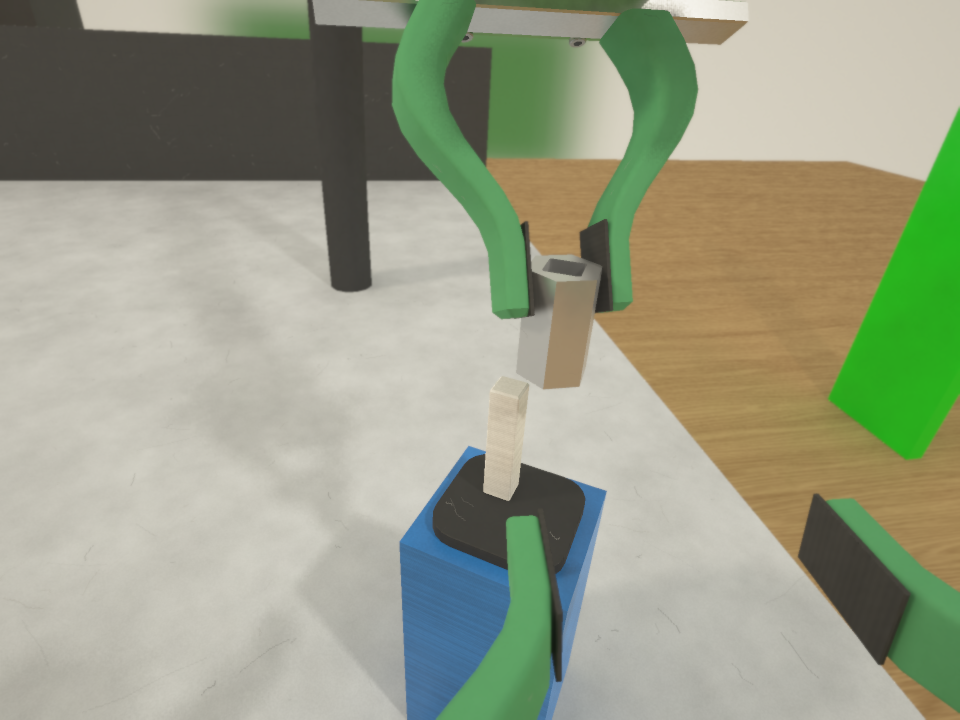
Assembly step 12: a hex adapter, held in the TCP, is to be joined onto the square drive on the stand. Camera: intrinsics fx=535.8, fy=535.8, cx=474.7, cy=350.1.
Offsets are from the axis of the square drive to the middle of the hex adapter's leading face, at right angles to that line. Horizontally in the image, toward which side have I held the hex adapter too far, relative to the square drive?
The right.
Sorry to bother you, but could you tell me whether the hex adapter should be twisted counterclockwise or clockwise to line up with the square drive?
Clockwise
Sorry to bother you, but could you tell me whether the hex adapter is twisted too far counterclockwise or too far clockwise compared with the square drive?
Counterclockwise
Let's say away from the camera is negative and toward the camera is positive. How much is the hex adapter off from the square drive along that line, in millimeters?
+4 mm
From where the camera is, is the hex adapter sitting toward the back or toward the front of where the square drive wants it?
front
